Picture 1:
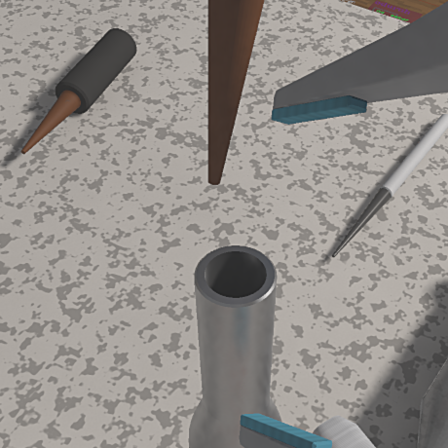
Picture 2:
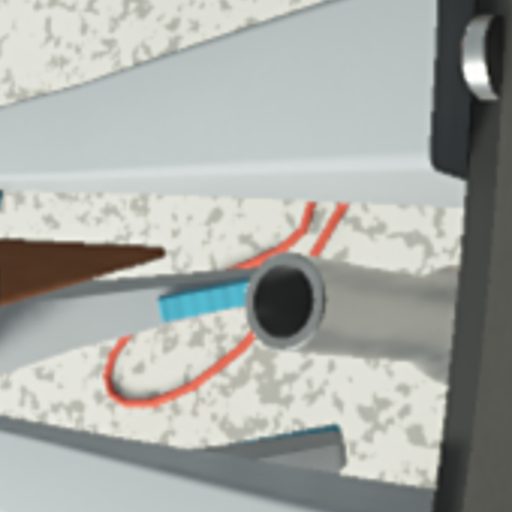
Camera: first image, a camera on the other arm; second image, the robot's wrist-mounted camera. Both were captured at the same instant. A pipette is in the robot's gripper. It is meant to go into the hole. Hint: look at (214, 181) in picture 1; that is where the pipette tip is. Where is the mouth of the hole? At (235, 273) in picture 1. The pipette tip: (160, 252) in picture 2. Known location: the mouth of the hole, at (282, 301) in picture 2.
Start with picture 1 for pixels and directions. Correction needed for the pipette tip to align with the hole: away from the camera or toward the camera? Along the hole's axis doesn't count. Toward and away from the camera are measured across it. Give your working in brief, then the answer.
Picture 1: tip at (214, 181), hole at (235, 273)
Picture 2: tip at (160, 252), hole at (282, 301)
Let g be the gap along the axis, d the offset away from picture 1's camera, and s the offset to the right in picture 1
s ≈ -3.3 mm
In picture 1 it looks 14.1 mm out along the axis: 0.66 g + 0.75 d + 0.01 s = 14.1
In picture 2 it looks 17.5 mm out along the axis: 0.57 g - 0.78 d + 0.25 s = 17.5
Solving: g = 26.3 mm, d = -4.3 mm
Final answer: away
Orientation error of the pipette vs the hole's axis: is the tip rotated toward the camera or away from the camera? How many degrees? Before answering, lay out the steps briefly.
Tip at (214, 181)
20 mm back along its center line: (228, 57)
If it were straight, that would be at (210, 67)
The difference has a component of 12.2 px away from the camera
At about 4.26 px/mm, that's 12.2 / 4.26 = 2.9 mm
Its tail end leans asin(2.9 / 20) = 8° that way, so its tip points toward the camera
Final answer: toward, 8°
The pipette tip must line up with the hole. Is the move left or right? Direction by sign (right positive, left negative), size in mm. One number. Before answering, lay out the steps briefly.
Tip at (214, 181), hole at (235, 273)
Gap along the axis ≈ 26.3 mm
Pushed straight in, it lands at (217, 291)
Its miss has a component of 18.3 px left
Scale that way ≈ 5.55 px/mm
Offset = 18.3 / 5.55 = 3.3 mm
Final answer: +3.3
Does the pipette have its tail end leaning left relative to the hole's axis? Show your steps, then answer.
Tip at (214, 181)
20 mm back along its center line: (228, 57)
If it were straight, that would be at (210, 67)
The difference has a component of 18.8 px right
At about 7.6 px/mm, that's 18.8 / 7.6 = 2.5 mm
Its tail end leans asin(2.5 / 20) = 7° that way, so its tip points left
Final answer: no
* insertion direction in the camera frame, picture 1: [-0.09, 0.65, 0.76]
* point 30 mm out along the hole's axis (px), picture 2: (155, 284)
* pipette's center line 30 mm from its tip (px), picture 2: (15, 269)
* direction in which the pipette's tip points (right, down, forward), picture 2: [0.71, -0.10, 0.70]
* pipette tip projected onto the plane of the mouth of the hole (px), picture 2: (271, 270)
